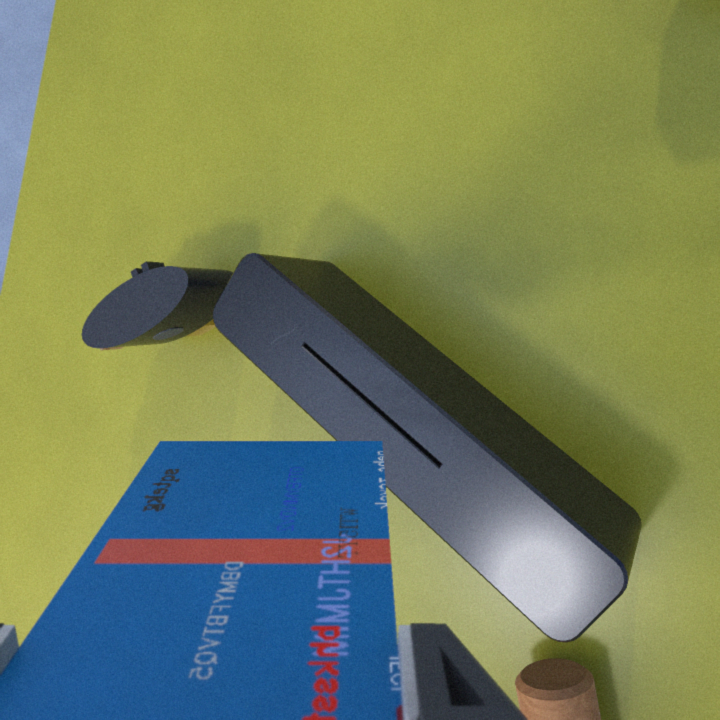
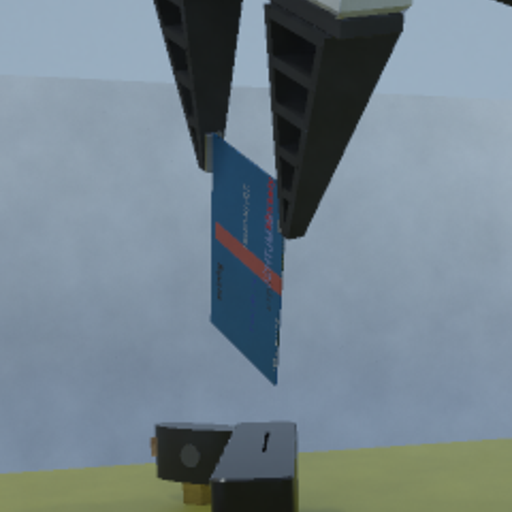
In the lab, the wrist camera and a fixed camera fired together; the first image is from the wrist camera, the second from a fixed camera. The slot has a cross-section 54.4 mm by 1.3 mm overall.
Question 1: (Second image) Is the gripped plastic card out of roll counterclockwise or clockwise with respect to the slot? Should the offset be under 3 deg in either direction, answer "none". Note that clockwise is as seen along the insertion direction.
Counterclockwise

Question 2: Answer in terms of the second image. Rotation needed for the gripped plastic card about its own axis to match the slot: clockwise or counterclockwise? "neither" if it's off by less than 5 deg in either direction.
Clockwise

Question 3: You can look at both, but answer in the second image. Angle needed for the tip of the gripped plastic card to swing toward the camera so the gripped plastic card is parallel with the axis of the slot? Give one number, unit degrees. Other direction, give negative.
+30

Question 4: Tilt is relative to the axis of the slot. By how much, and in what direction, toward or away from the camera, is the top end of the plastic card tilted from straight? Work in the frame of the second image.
30° toward the camera

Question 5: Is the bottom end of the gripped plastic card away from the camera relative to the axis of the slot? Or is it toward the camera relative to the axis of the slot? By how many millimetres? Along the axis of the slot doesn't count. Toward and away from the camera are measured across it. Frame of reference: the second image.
Away, 4 mm

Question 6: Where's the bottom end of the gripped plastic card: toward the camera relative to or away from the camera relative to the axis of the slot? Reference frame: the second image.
Away

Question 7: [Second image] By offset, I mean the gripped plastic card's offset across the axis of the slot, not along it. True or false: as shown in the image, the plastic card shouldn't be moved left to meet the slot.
True

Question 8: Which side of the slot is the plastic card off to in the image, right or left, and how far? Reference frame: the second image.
Left, 9 mm

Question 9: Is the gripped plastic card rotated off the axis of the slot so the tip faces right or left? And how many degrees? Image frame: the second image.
Left, 3 deg
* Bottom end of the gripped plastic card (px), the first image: (271, 442)
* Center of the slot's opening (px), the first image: (368, 402)
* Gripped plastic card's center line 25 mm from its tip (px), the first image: (255, 493)
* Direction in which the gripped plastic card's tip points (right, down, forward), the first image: [0.00, -0.31, 0.95]
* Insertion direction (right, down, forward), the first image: [0.45, -0.08, 0.89]
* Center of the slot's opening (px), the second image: (265, 441)
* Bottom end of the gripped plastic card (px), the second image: (242, 352)
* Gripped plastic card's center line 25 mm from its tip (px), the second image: (244, 301)
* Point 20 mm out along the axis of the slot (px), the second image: (264, 394)
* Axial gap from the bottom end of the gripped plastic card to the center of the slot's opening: 38 mm
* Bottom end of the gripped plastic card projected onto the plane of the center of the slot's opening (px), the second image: (245, 440)
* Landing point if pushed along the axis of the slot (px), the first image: (344, 418)
